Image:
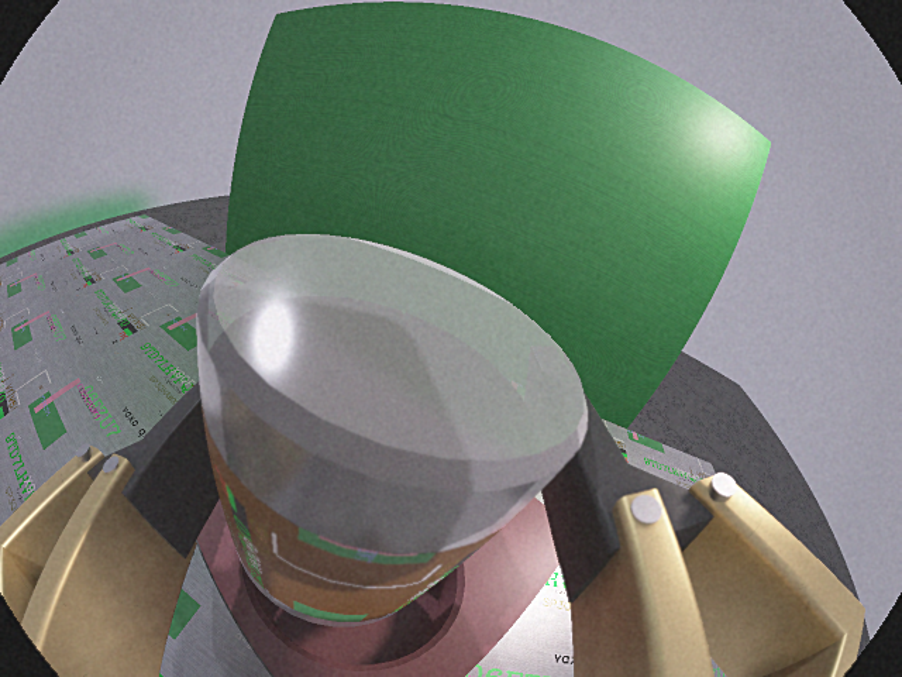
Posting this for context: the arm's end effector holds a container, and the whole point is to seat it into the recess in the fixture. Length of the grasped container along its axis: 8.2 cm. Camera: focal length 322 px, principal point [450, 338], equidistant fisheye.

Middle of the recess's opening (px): [355, 562]
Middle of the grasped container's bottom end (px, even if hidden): [333, 531]
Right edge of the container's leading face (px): [422, 549]
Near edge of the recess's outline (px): [346, 663]
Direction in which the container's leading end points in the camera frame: [-0.39, 0.82, 0.42]
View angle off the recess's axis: 19 deg
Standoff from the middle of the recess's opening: 4 mm
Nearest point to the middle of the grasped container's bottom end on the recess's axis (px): [356, 558]
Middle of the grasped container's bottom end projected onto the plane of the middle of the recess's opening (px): [333, 536]

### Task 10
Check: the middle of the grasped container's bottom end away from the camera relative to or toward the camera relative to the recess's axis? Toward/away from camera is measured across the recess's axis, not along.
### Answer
Away

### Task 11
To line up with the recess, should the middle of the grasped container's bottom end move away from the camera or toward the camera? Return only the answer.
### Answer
Toward

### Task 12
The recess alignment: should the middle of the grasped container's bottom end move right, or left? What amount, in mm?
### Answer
Right, 8 mm

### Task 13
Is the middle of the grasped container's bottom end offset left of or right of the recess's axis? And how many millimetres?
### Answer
Left, 8 mm

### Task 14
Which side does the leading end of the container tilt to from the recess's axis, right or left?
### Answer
Left

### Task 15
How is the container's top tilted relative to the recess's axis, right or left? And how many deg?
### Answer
Right, 5 deg

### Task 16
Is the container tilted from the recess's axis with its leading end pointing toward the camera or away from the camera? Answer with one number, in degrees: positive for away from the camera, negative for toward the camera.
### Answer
-2

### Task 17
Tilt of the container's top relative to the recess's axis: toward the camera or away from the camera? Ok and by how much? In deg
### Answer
Away, 2 deg
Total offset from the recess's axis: 11 mm
